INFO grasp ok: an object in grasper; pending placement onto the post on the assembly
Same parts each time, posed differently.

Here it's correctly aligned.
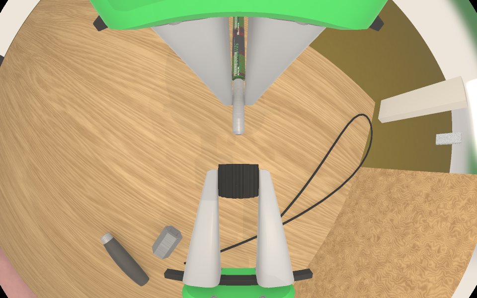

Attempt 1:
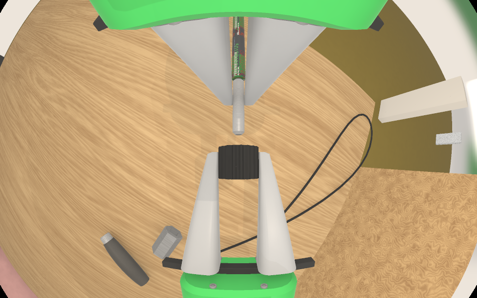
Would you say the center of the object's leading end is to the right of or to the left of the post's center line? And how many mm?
0.0 mm
